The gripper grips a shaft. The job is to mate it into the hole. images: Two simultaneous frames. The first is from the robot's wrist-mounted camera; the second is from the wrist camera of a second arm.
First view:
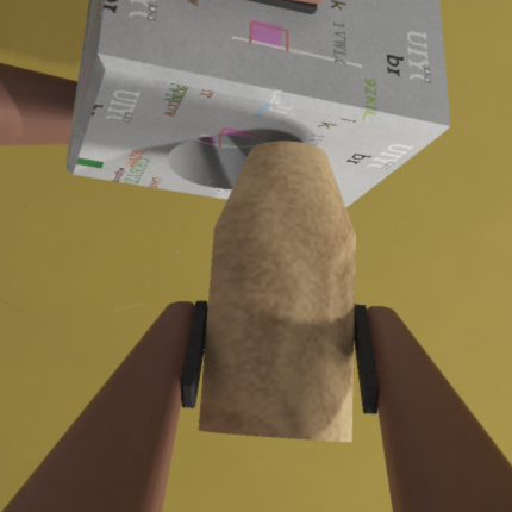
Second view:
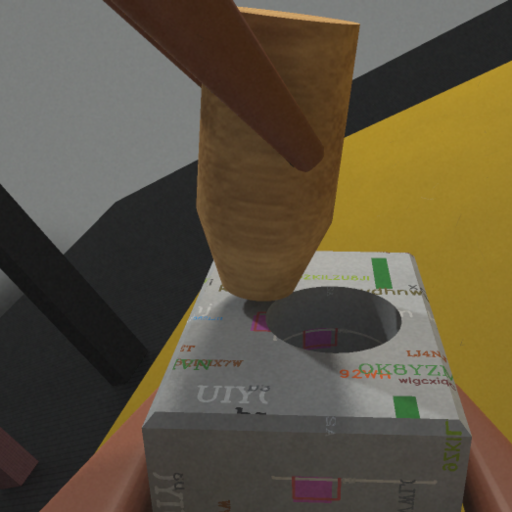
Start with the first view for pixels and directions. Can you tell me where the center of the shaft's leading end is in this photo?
(288, 155)
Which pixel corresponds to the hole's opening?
(230, 164)
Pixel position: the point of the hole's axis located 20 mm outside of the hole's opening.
(226, 261)
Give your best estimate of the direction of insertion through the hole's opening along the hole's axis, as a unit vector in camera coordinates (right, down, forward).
[0.04, -0.92, 0.39]
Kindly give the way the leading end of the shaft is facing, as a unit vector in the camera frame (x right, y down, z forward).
[0.07, -0.95, 0.29]
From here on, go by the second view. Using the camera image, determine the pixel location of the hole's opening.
(333, 316)
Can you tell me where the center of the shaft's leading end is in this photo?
(258, 283)
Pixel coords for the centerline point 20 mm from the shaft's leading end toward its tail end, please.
(267, 184)
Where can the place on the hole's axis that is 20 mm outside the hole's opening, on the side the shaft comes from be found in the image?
(336, 213)
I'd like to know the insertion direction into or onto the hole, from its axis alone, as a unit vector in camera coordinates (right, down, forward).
[0.00, 0.91, 0.41]
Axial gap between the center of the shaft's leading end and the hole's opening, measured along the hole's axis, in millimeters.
3 mm
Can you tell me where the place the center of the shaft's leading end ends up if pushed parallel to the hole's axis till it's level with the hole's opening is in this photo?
(258, 298)
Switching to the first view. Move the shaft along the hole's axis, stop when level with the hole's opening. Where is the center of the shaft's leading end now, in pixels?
(288, 139)
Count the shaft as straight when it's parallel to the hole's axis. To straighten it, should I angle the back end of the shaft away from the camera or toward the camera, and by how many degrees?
Toward the camera, 6 degrees
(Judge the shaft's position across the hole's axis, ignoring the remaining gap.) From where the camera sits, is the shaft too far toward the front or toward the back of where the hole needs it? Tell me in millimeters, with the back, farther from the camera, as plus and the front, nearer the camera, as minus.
-12 mm
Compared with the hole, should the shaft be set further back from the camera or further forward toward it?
Further back
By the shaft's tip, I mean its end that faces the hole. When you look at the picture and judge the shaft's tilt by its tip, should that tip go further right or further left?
The tip should go further left.
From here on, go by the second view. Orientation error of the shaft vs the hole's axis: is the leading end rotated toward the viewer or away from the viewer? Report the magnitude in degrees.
0°
